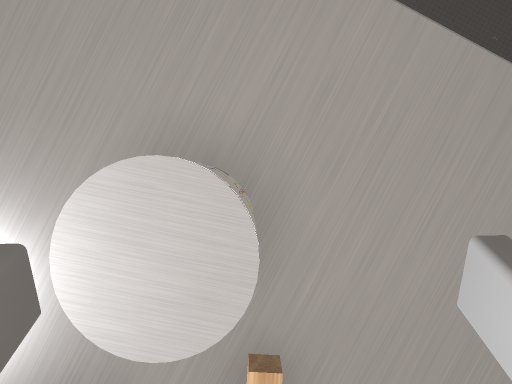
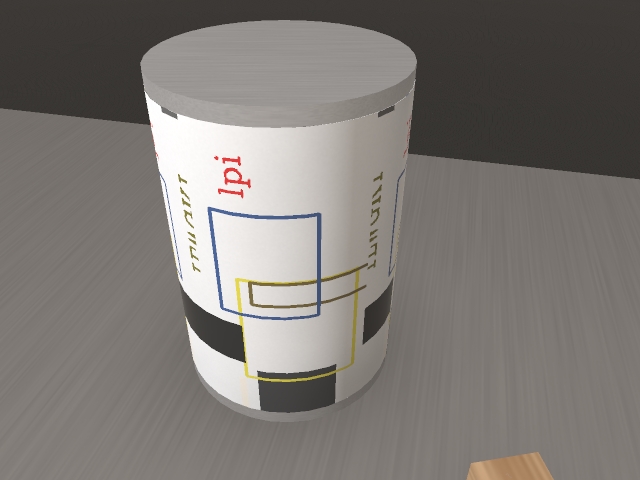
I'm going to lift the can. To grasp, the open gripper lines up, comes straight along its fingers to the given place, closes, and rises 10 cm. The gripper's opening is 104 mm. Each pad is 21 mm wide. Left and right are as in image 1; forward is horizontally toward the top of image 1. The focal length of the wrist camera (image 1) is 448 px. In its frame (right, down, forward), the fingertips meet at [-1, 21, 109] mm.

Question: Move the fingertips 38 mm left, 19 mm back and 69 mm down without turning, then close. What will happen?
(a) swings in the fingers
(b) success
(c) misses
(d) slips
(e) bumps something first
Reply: b

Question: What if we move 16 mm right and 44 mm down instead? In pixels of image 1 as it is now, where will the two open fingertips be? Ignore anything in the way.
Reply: [145, 250] and [448, 244]

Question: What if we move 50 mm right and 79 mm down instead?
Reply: [245, 236] and [491, 231]
